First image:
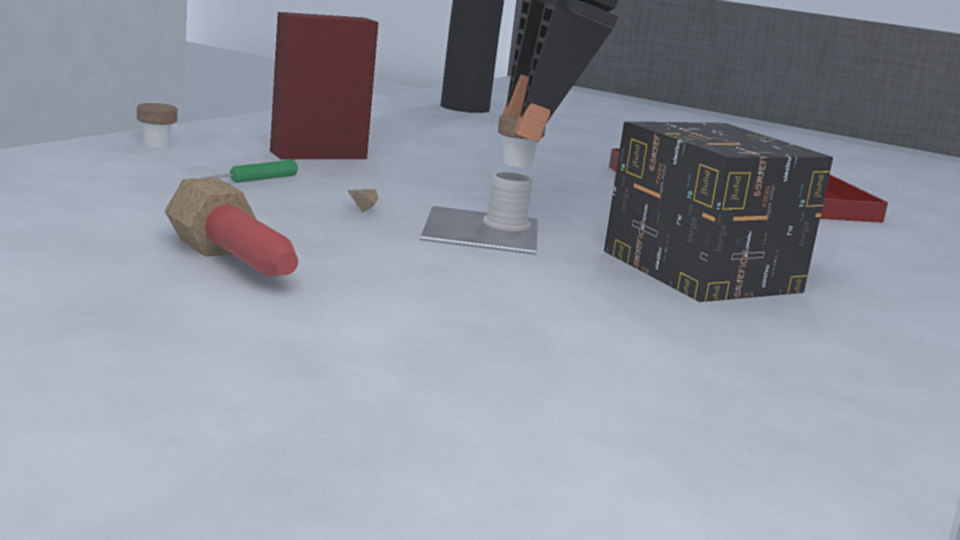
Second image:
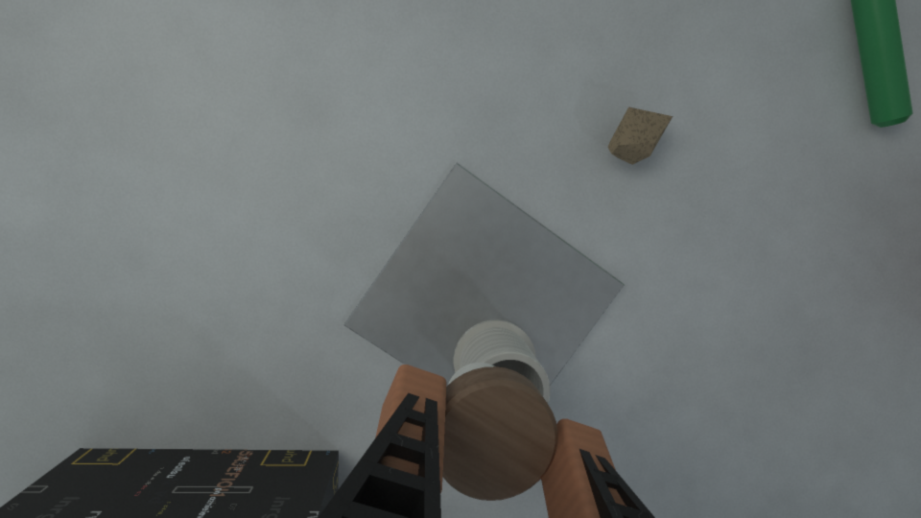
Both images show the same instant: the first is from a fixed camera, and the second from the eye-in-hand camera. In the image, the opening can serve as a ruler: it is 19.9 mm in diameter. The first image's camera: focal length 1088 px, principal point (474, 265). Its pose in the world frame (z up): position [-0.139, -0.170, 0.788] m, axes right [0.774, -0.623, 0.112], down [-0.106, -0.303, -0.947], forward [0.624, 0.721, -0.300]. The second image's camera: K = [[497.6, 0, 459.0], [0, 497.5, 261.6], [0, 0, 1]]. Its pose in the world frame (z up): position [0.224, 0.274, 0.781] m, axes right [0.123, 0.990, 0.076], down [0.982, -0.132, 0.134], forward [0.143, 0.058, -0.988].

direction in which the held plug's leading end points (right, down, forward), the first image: [-0.09, 0.96, 0.28]
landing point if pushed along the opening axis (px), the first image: (515, 181)
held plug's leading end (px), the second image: (478, 393)
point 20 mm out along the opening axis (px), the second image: (523, 425)
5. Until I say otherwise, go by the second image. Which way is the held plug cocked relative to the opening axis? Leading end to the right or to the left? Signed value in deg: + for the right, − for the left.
-1.8
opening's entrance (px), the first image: (512, 176)
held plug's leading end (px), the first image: (518, 164)
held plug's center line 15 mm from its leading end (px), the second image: (487, 418)
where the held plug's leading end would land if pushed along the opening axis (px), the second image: (474, 379)
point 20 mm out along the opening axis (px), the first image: (516, 143)
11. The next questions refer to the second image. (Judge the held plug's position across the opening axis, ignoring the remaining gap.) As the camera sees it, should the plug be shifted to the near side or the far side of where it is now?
the far side
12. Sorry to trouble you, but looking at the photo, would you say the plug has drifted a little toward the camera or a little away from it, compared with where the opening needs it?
toward
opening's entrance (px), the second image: (509, 393)
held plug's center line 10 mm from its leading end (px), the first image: (519, 147)
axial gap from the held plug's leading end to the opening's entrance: 10 mm
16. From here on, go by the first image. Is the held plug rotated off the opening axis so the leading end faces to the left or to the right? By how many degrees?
right, 1.4°
